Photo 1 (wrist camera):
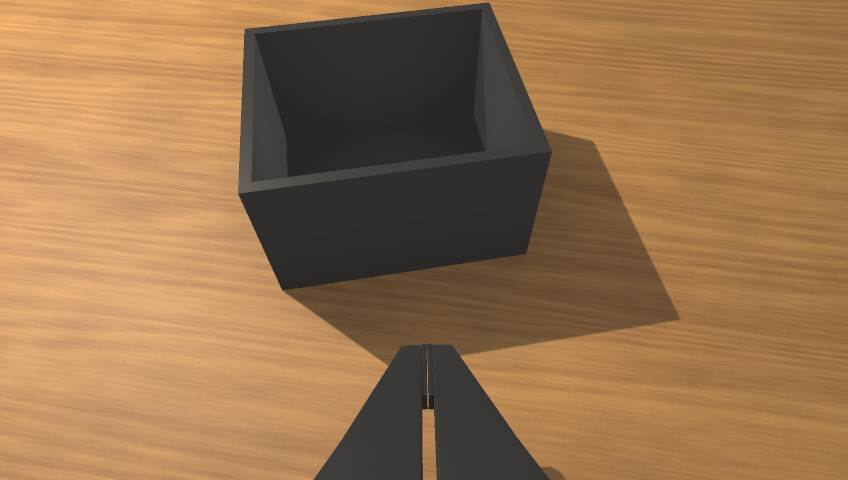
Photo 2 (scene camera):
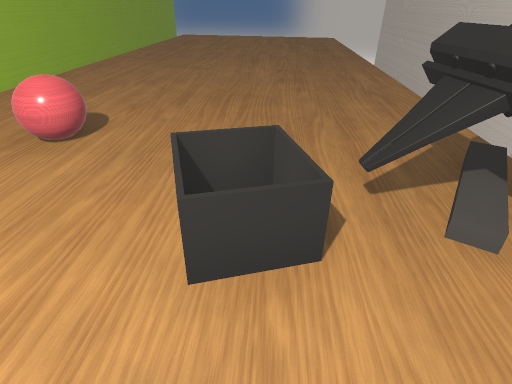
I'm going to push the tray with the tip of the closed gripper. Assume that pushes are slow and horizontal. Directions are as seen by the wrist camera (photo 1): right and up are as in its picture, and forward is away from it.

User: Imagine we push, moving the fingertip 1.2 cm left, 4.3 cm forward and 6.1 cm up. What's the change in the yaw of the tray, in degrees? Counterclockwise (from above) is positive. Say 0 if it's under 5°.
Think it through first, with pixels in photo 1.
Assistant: The push goes from (426, 350) to (393, 160).
In photo 1, it goes mostly up.
The center of mass is at (388, 153). Projected to the push's height, it's at (386, 125).
The push's line passes through the center of mass.
Pushing up, through the center of mass, slides it with almost no turn.
Answer: 0

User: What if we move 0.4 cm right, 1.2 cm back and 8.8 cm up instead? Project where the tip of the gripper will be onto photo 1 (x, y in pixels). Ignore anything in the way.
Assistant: (441, 25)

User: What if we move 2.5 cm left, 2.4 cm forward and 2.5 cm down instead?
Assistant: (350, 410)
